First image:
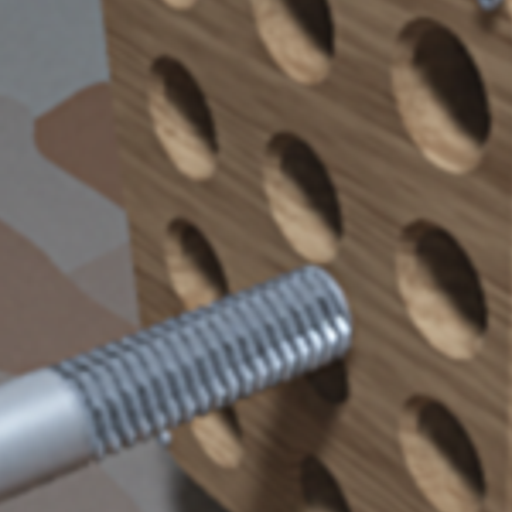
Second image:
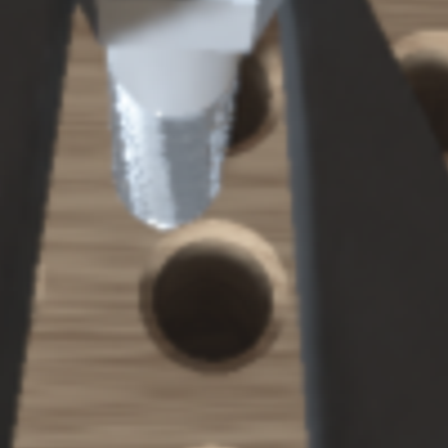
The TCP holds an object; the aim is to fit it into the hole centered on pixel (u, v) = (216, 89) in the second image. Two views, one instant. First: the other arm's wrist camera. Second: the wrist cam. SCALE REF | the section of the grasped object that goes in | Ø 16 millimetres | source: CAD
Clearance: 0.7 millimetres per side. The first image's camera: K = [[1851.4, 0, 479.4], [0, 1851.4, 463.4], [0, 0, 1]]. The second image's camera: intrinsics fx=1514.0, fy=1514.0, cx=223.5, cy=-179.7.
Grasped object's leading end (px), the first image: (325, 310)
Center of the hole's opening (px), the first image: (311, 360)
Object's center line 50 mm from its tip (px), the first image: (43, 426)
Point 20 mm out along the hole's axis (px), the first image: (209, 404)
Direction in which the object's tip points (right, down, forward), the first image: [0.77, -0.38, 0.51]
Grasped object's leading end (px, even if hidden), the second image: (167, 174)
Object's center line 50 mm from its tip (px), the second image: (173, 44)
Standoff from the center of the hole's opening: 1 mm
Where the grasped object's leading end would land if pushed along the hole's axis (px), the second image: (167, 178)
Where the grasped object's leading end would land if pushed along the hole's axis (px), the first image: (332, 307)
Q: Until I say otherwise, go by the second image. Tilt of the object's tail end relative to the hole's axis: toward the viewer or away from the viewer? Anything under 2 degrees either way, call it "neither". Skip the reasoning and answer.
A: neither
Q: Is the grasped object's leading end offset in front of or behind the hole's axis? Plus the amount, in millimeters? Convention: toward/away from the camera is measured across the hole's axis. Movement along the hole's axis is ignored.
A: In front, 14 mm
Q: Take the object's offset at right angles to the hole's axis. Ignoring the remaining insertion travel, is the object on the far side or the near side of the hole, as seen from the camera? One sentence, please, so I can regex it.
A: It is on the near side.
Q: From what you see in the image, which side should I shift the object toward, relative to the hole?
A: The right
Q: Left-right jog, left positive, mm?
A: -6 mm
